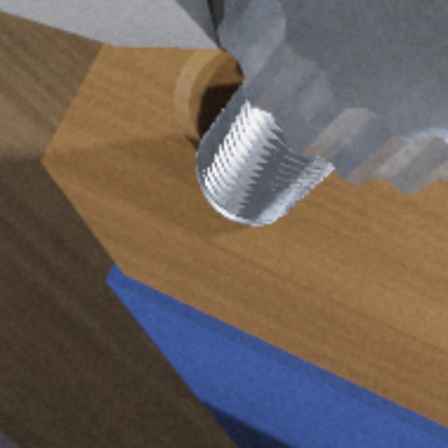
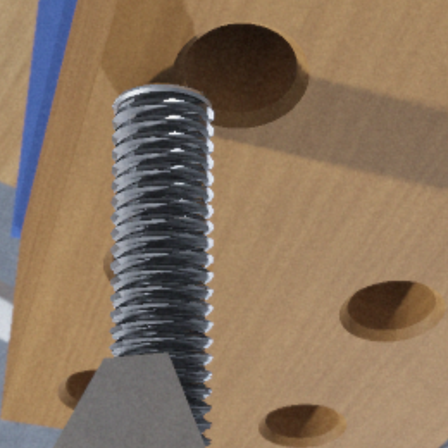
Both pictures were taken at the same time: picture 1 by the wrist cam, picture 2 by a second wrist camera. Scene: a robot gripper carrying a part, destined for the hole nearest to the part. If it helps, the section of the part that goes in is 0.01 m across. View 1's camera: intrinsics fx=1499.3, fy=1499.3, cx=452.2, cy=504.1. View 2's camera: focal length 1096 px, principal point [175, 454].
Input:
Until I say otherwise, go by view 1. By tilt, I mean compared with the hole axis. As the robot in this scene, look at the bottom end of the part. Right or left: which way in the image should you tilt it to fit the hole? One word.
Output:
right
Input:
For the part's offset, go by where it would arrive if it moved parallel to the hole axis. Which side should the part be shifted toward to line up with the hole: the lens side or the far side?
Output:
the far side
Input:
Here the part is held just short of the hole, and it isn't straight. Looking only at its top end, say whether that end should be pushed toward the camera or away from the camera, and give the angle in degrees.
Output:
Away from the camera, 10.2°
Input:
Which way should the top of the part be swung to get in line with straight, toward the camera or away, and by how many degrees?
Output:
Away from the camera, 10.2°
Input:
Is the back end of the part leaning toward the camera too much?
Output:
Yes
